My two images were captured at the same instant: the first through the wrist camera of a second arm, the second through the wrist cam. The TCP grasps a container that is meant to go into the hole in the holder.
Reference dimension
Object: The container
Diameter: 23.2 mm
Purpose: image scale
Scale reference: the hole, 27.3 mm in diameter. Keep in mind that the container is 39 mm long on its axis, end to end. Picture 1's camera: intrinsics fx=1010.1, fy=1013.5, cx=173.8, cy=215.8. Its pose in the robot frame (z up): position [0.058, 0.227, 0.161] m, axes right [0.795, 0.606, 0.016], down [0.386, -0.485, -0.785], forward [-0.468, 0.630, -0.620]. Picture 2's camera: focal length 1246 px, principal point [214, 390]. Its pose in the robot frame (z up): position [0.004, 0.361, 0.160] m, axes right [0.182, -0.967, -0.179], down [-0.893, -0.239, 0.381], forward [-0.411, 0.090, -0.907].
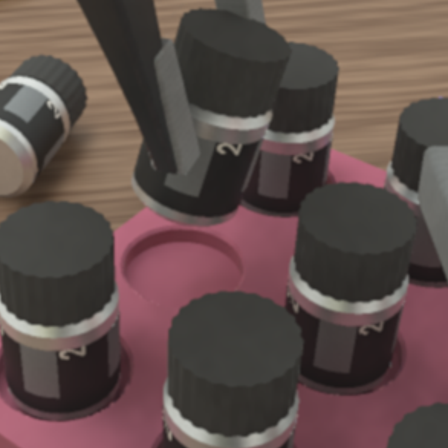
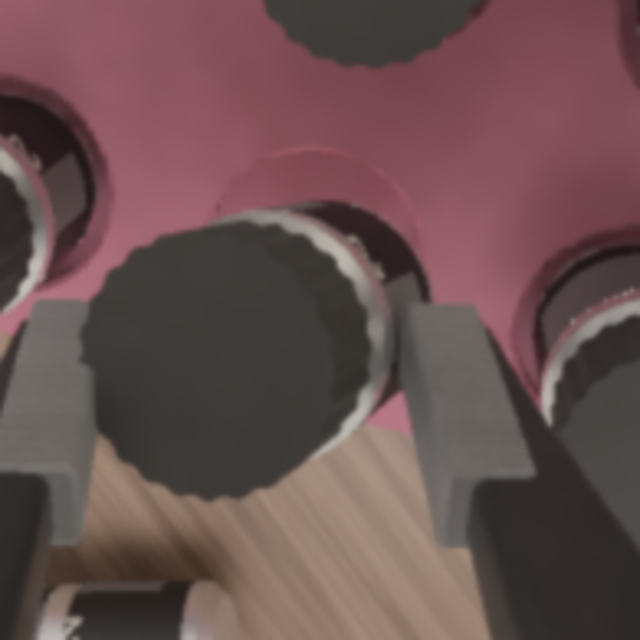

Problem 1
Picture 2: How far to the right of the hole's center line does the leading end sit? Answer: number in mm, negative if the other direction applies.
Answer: 4.0
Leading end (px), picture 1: [182, 200]
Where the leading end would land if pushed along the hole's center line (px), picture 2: [348, 250]
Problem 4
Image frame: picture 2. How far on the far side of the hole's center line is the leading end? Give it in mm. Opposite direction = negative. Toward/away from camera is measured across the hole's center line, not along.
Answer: -2.8
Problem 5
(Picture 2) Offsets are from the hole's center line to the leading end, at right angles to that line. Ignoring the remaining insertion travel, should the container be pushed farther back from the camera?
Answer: Yes.
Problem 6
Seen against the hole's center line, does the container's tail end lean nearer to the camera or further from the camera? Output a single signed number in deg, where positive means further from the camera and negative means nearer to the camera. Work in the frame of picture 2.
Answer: -7
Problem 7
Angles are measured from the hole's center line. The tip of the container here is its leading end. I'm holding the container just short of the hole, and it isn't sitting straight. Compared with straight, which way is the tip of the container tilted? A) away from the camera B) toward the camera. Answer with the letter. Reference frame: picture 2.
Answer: A
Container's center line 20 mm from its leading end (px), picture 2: [274, 334]
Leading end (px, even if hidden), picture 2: [332, 307]
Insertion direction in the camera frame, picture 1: [-0.02, 0.78, 0.62]
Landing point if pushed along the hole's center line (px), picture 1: [180, 278]
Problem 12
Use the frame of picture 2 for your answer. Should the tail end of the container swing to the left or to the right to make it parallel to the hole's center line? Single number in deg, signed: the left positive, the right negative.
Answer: -13
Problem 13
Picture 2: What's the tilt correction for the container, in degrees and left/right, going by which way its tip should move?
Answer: 13° left
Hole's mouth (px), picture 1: [183, 264]
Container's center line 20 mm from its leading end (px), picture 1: [209, 118]
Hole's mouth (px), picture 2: [311, 260]
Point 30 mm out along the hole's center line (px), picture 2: [279, 344]
